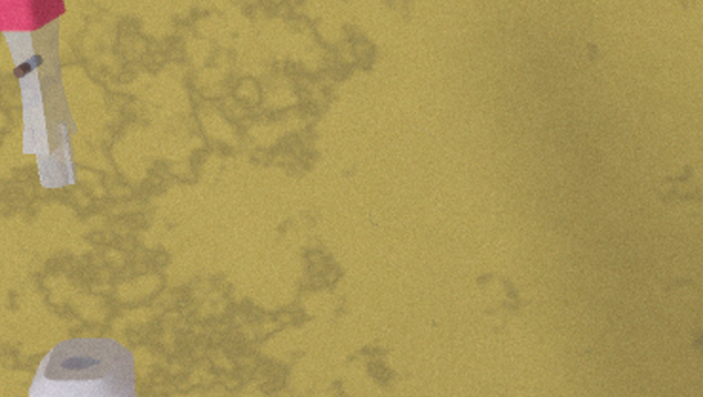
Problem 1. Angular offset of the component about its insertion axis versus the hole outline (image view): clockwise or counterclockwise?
clockwise
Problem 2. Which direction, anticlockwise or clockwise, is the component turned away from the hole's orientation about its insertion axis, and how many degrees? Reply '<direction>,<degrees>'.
clockwise,20
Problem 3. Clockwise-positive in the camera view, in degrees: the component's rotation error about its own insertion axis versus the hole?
20°
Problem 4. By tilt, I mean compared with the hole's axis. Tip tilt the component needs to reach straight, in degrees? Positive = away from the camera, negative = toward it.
-9°
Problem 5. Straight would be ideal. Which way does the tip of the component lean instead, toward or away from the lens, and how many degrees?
Away from the lens, 9°
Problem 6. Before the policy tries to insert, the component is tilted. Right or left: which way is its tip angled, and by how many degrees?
Right, 5 degrees
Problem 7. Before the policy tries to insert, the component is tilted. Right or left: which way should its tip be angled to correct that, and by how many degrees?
Left, 5 degrees
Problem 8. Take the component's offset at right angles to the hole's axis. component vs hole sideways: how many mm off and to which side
1.5 mm, left
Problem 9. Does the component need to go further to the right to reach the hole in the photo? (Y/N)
Y
